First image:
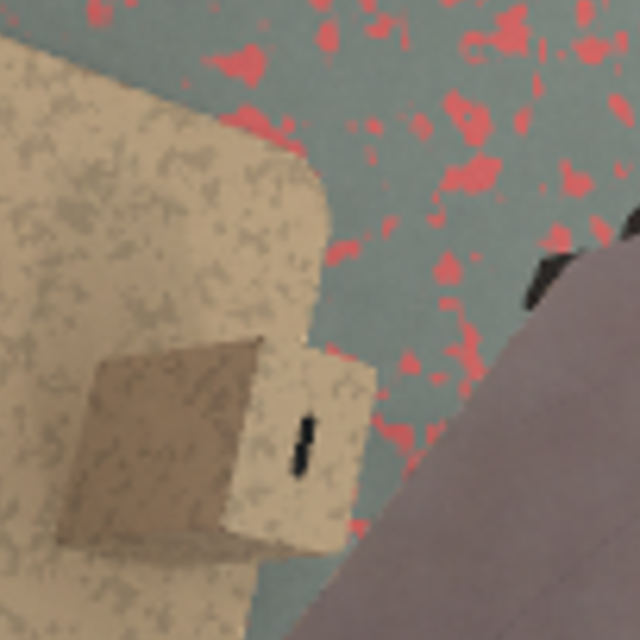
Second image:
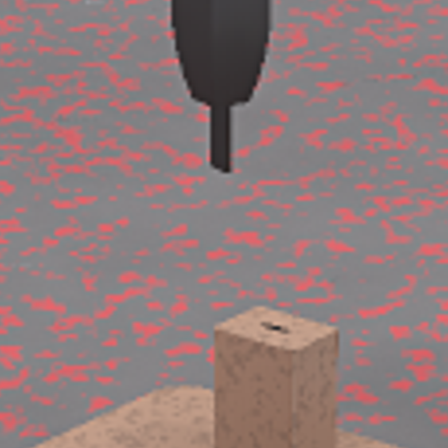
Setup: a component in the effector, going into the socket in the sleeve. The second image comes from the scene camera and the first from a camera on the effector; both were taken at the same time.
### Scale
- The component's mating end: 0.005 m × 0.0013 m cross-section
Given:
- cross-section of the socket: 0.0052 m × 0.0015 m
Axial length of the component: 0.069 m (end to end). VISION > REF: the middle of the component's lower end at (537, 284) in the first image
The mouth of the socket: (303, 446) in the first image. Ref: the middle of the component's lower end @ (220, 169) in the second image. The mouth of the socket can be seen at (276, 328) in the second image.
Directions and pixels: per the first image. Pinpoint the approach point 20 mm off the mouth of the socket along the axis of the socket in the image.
(485, 425)
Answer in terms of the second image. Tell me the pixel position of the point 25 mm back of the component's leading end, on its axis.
(220, 7)
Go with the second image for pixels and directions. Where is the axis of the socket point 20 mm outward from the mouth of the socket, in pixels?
(276, 200)
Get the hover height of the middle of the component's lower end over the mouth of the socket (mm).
22.5 mm
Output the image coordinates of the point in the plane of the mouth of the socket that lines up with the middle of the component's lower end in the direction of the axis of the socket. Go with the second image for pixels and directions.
(220, 311)
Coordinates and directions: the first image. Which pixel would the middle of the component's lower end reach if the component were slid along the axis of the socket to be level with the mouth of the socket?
(334, 314)
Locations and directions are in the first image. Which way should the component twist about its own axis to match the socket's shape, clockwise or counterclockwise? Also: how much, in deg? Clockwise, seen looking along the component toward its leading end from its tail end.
Can't tell exactly from this view: somewhere between 12° counterclockwise and 40° counterclockwise. I'd look again from closer, or from another side.
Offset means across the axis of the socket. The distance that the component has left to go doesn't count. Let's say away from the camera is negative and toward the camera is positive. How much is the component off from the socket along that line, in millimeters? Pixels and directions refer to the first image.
-4.0 mm
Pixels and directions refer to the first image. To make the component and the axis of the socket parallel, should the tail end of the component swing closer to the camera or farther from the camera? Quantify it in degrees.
Can't tell exactly from this view: somewhere between 5° closer and 24° farther. I'd look again from closer, or from another side.
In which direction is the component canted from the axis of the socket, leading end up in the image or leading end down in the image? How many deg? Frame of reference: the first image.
Unclear from this view: somewhere between 25° up and 4° down. A closer look or another angle would help.
